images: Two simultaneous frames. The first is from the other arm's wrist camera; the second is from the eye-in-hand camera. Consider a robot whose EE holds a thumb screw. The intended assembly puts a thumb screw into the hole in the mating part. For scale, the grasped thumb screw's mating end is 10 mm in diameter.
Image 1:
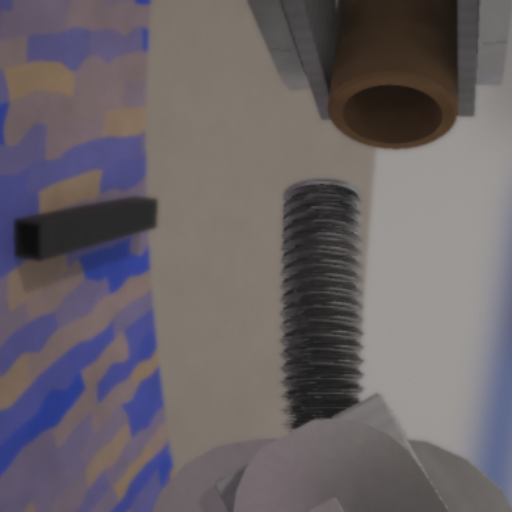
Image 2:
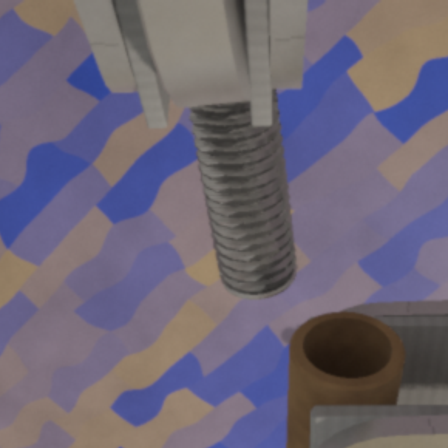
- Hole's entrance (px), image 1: (392, 116)
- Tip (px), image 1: (322, 193)
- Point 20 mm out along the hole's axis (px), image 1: (382, 288)
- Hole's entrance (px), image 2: (347, 346)
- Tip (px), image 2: (259, 275)
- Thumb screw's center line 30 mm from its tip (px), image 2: (225, 56)
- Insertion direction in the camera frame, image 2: [-0.03, 0.72, 0.70]
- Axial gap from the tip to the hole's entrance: 3.3 mm
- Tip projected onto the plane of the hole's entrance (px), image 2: (259, 296)
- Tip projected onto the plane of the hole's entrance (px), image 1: (325, 169)
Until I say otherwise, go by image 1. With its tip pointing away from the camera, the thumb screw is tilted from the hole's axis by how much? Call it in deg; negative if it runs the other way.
-6
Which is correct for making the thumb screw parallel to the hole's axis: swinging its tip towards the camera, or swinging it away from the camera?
Away
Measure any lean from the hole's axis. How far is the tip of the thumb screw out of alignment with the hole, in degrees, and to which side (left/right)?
4 degrees, left
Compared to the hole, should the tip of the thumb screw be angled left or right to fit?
Right.
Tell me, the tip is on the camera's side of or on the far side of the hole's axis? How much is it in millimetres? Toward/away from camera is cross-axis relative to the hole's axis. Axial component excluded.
Far side, 12.5 mm
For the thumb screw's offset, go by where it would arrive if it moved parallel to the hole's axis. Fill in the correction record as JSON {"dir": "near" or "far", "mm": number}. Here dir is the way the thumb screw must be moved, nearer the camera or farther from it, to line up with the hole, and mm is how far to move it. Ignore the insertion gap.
{"dir": "near", "mm": 12.5}
